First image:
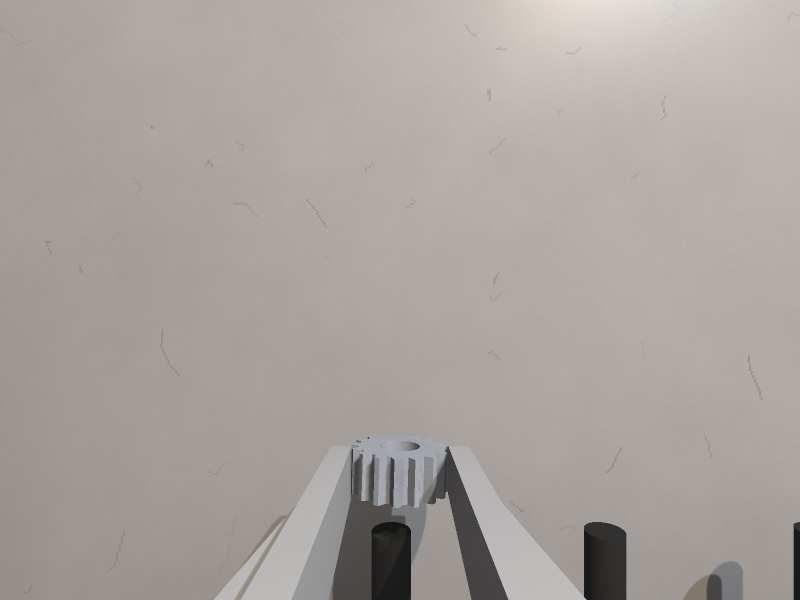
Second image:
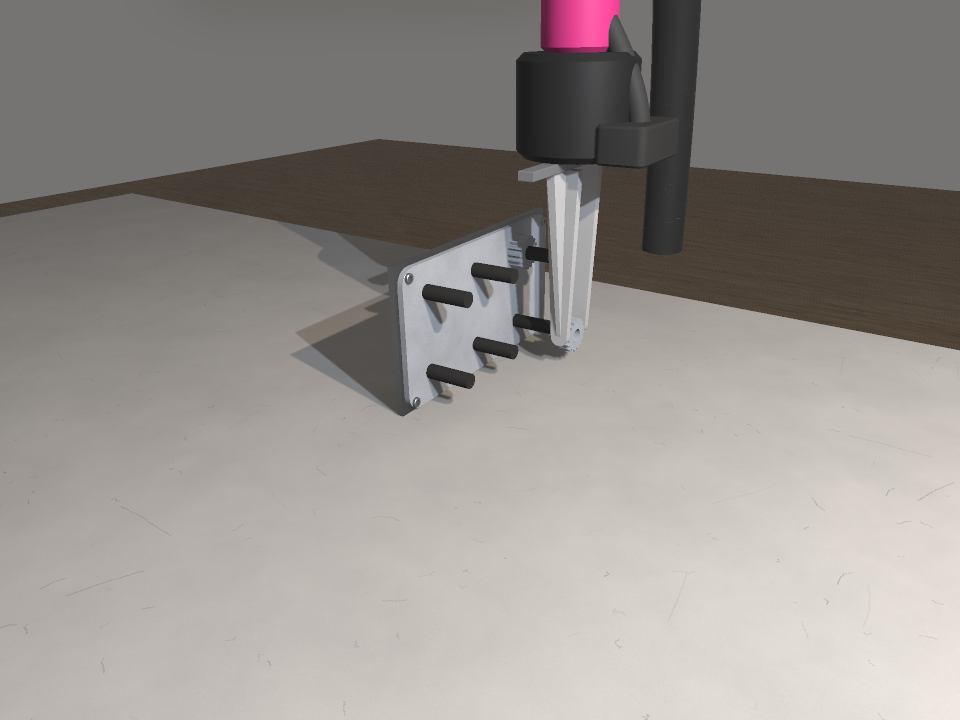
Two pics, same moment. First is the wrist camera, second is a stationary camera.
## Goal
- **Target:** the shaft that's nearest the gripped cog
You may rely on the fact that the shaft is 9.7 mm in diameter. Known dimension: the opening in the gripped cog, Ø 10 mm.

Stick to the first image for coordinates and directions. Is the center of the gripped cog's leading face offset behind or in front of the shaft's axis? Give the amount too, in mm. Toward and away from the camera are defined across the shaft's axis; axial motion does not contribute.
0.9 mm behind
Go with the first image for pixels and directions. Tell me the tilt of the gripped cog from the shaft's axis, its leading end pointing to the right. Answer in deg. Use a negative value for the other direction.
-2
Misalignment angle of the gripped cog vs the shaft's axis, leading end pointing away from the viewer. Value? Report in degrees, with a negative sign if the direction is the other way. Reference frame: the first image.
-2
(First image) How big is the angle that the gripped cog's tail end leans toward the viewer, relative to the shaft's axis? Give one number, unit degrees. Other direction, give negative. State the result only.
-2
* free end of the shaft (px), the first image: (391, 530)
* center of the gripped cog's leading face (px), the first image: (398, 488)
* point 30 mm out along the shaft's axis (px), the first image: (391, 409)
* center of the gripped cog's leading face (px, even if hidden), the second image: (563, 332)
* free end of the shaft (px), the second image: (552, 327)
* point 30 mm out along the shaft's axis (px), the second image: (589, 335)
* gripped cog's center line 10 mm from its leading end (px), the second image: (575, 335)
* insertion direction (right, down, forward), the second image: [-0.84, -0.21, 0.50]
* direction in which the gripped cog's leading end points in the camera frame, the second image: [-0.82, -0.25, 0.51]
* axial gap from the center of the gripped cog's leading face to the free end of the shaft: 10.0 mm
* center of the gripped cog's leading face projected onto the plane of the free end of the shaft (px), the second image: (550, 329)
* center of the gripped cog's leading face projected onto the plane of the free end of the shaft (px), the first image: (398, 529)
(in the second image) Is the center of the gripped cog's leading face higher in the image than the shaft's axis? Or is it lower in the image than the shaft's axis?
lower
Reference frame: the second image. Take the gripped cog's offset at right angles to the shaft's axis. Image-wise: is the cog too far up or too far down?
Too far down
